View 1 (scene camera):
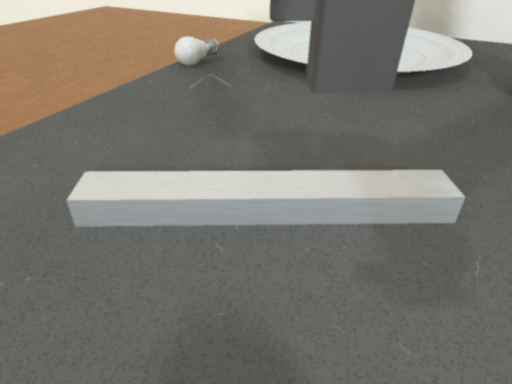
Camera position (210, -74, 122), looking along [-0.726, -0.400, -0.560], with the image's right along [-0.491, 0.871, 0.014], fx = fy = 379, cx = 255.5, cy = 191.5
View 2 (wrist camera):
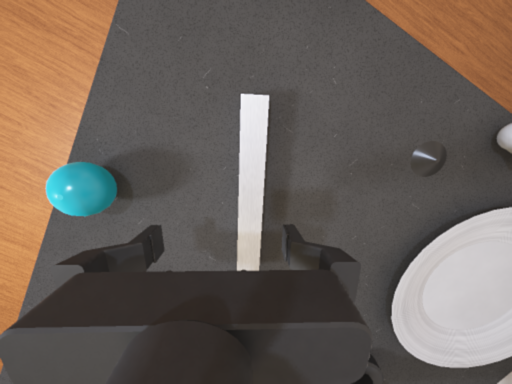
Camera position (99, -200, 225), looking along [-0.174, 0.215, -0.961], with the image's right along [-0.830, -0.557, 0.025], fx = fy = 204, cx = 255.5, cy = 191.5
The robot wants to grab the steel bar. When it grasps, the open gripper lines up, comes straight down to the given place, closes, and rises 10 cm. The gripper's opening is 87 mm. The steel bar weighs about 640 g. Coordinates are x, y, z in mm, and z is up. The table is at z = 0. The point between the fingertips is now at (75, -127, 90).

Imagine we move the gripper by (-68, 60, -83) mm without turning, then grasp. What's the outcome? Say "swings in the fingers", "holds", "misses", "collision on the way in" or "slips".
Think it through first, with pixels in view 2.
Open fingertips: (218, 268) and (288, 267)
Their height above the table: 7 mm
Way in: clear.
The fingers overlap it by 9 mm from their tips.
Width at the pads: 25 mm
Once gripped, the pads press on it head-on.
Weight: about 640 g
Center of mass: (251, 191), 95 mm horizontally from the middle of where it's gripped
That's more twist than the pads can resist.
Answer: swings in the fingers

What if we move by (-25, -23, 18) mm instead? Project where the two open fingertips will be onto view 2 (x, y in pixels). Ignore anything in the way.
(203, 244) and (338, 242)

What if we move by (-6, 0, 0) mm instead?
(170, 242) and (288, 241)
